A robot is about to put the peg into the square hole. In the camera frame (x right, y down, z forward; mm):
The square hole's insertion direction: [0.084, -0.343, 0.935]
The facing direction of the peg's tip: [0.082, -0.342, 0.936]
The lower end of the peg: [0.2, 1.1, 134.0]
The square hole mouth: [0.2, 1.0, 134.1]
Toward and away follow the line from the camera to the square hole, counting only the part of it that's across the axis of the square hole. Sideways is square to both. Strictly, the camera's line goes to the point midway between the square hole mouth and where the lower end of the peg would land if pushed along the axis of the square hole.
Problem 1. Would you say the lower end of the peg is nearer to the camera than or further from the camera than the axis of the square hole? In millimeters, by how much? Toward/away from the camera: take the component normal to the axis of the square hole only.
Further, 0.1 mm
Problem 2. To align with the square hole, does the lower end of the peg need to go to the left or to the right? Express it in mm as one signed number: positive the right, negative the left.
-0.1
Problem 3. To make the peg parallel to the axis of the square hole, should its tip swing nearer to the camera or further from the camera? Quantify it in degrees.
0 degrees
